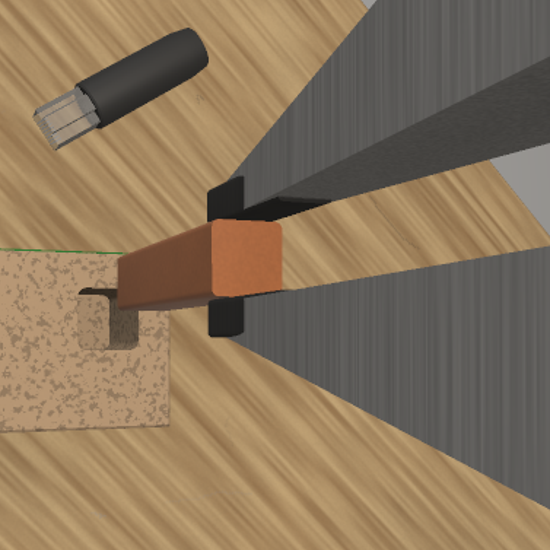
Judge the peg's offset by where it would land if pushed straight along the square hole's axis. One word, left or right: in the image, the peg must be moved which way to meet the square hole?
left
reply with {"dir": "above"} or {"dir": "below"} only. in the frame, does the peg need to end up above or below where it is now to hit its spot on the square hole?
{"dir": "below"}
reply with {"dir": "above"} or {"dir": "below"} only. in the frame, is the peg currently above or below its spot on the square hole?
{"dir": "above"}
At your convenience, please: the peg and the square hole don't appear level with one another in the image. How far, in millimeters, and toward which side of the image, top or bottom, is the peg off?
Toward the top, 9.1 mm
